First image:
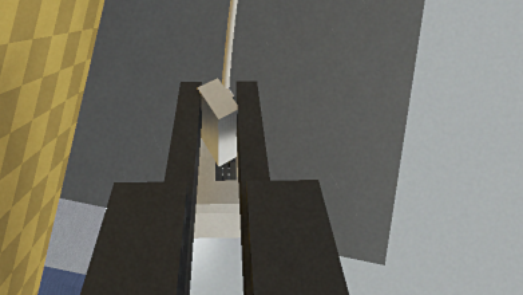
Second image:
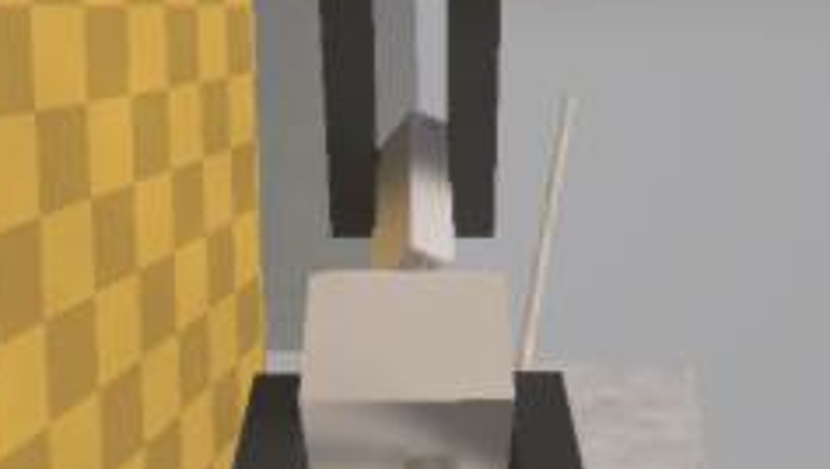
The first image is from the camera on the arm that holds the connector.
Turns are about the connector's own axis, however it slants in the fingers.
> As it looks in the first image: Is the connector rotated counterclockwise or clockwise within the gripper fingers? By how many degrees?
counterclockwise, 30°
